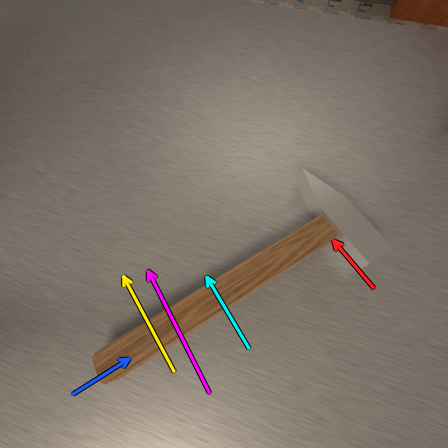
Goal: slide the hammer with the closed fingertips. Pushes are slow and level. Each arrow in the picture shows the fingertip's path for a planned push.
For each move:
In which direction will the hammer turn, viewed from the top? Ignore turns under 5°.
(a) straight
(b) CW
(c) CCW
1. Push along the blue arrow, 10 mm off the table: a
